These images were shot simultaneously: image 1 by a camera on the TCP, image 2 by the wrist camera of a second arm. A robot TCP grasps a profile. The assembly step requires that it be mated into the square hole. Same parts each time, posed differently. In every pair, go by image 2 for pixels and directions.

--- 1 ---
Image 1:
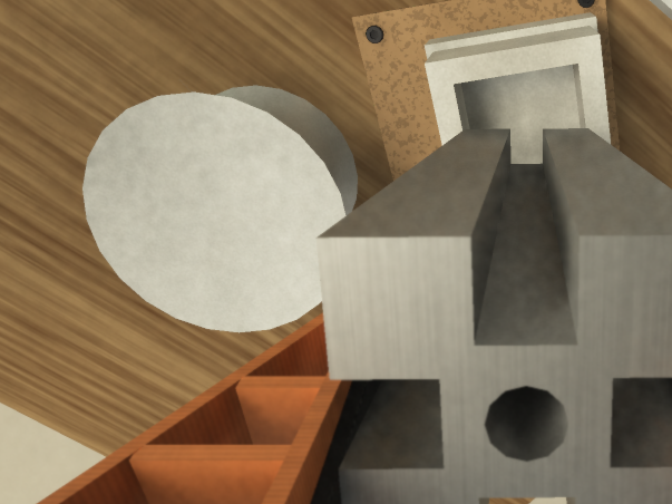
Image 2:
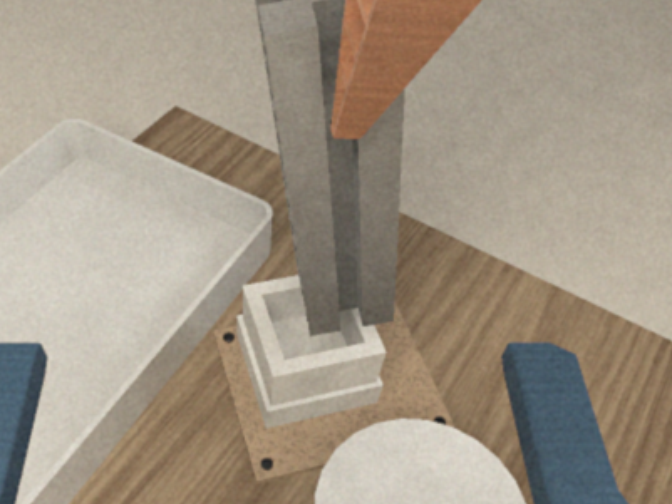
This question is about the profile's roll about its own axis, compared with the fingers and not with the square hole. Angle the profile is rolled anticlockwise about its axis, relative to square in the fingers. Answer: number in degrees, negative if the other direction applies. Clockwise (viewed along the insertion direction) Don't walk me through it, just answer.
0
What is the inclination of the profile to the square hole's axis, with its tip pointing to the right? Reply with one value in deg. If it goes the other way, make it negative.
+9
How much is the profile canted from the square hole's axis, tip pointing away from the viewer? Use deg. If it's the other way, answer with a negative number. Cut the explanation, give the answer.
+5

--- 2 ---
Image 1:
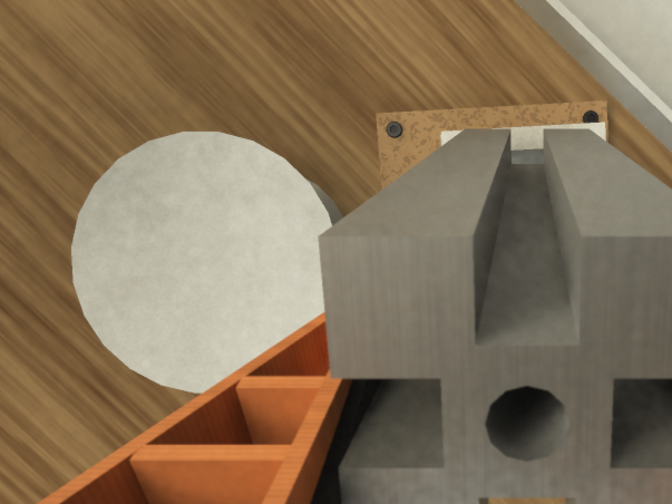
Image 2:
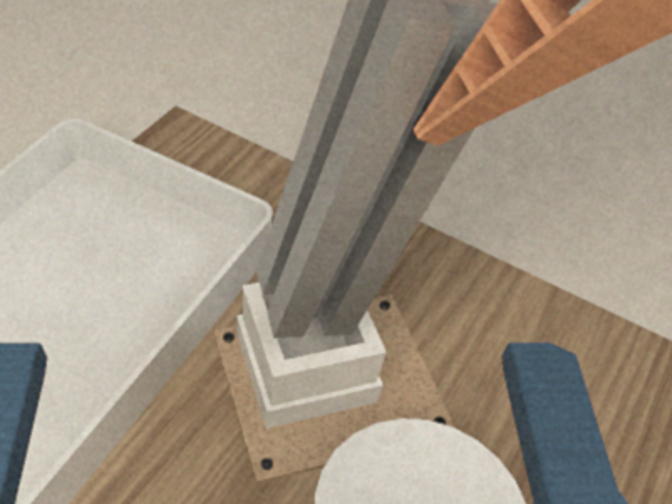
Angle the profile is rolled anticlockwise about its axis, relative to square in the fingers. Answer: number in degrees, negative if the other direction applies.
0
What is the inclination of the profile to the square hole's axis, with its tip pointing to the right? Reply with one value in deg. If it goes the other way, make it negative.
-11
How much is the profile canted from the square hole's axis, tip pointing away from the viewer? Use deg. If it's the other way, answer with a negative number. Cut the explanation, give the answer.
-2
